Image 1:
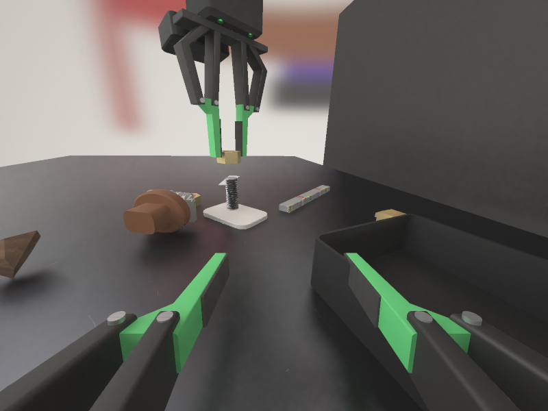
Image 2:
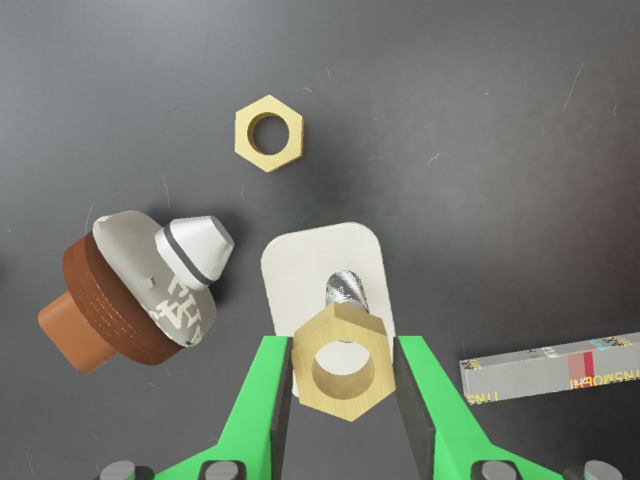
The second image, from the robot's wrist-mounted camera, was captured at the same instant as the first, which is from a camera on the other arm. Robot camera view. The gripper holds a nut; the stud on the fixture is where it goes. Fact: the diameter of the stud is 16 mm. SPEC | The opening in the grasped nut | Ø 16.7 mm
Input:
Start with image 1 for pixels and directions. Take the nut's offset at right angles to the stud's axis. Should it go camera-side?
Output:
No.
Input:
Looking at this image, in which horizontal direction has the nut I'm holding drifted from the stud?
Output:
To the left.
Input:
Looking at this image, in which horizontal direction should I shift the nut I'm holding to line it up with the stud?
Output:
To the right.
